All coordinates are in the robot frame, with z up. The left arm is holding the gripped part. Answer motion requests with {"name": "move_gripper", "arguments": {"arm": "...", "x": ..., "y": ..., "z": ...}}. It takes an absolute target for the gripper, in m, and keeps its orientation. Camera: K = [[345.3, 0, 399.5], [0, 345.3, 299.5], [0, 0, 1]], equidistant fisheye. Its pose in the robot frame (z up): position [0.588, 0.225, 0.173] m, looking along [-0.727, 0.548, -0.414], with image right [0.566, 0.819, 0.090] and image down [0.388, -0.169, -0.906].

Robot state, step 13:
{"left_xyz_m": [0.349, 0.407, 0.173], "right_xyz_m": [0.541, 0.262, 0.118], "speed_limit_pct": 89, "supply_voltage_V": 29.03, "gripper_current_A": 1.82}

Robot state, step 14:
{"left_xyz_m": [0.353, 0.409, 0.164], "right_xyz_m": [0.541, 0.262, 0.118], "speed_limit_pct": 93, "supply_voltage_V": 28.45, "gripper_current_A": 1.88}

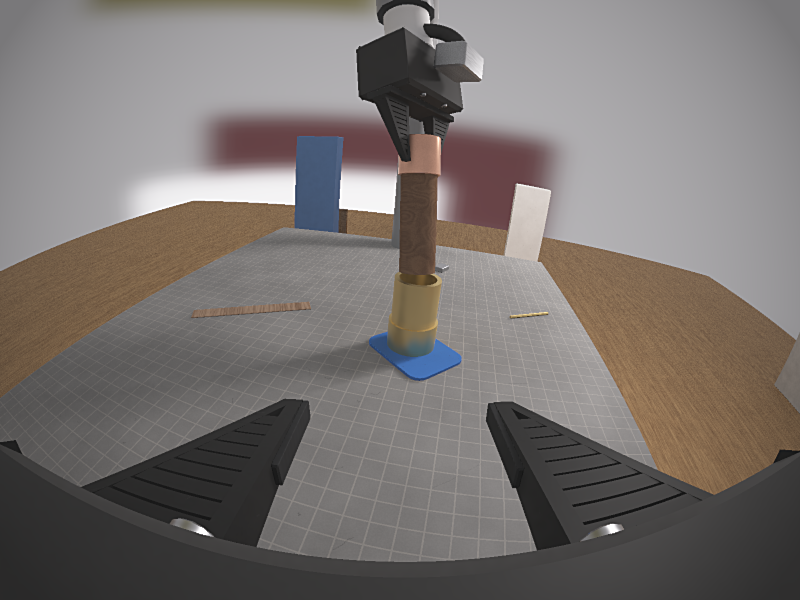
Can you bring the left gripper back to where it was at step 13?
{"name": "move_gripper", "arguments": {"arm": "left", "x": 0.349, "y": 0.407, "z": 0.173}}
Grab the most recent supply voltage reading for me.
28.45 V
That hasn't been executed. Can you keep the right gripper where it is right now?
{"name": "move_gripper", "arguments": {"arm": "right", "x": 0.541, "y": 0.262, "z": 0.118}}
